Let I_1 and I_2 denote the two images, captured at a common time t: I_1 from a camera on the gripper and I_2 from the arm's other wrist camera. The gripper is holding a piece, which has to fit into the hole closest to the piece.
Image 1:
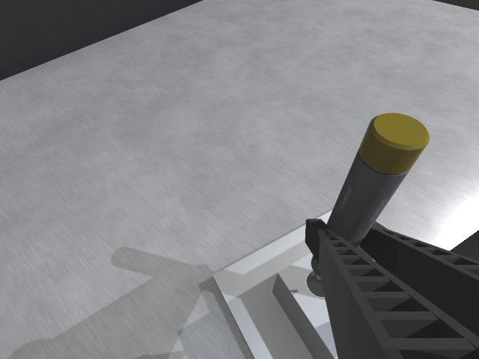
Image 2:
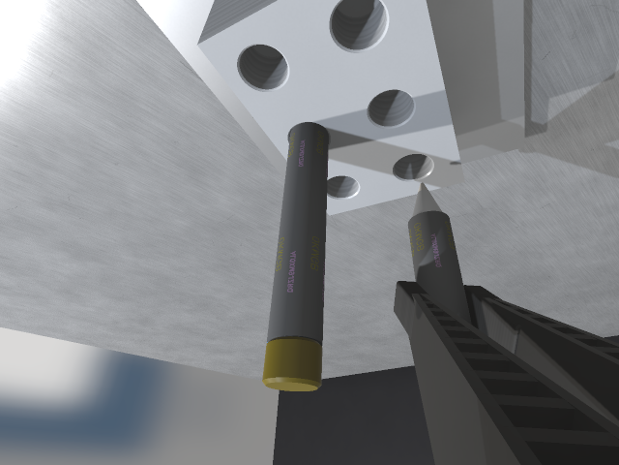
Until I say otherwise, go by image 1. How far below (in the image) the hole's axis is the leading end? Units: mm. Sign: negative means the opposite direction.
0

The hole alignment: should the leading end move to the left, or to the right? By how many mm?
3 mm right

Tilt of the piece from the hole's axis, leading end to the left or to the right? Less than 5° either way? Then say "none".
none

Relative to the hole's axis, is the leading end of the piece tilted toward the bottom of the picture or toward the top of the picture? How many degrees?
1° down

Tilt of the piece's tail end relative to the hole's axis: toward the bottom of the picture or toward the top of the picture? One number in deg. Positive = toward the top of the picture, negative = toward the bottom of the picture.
+1
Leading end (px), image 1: (318, 278)
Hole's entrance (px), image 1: (320, 282)
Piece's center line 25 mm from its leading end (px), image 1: (327, 262)
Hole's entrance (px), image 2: (413, 168)
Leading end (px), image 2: (421, 183)
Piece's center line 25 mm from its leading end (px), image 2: (429, 230)
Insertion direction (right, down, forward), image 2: [0.05, -0.84, 0.54]
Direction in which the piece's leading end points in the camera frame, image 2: [0.03, -0.85, 0.52]
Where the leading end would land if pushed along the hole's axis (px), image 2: (419, 168)
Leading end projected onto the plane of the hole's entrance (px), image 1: (315, 283)
